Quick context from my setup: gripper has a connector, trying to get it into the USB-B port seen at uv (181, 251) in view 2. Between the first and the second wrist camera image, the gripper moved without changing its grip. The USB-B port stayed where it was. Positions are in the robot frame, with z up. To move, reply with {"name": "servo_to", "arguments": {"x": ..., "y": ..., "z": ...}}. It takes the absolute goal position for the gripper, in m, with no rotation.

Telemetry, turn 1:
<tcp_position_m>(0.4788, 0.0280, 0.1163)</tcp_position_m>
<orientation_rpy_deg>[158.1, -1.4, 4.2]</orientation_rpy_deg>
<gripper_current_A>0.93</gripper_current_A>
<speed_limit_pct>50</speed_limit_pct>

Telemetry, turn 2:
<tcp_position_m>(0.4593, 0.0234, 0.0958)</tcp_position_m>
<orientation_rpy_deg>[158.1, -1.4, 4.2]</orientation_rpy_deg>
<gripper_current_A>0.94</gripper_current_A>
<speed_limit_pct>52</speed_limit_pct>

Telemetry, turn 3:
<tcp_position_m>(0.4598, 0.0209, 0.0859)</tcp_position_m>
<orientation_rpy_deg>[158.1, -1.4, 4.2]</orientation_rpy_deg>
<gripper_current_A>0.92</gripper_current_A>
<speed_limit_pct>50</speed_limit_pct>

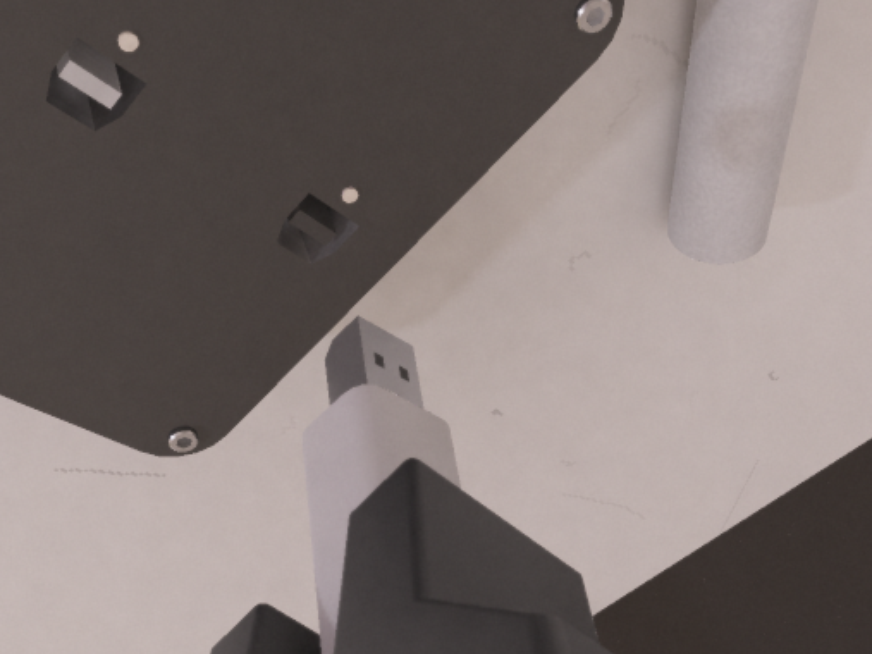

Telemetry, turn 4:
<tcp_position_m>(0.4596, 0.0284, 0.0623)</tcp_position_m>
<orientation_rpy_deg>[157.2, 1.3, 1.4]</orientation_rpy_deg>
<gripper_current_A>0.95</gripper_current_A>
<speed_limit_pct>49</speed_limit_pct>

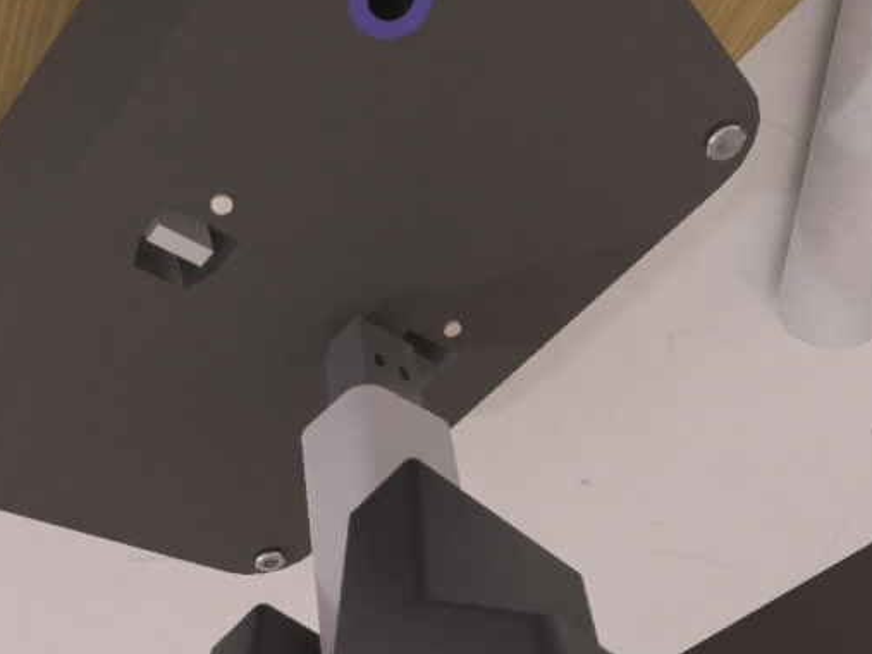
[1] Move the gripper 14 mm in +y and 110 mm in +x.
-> {"name": "servo_to", "arguments": {"x": 0.5696, "y": 0.0424, "z": 0.0623}}

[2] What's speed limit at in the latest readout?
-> 49%
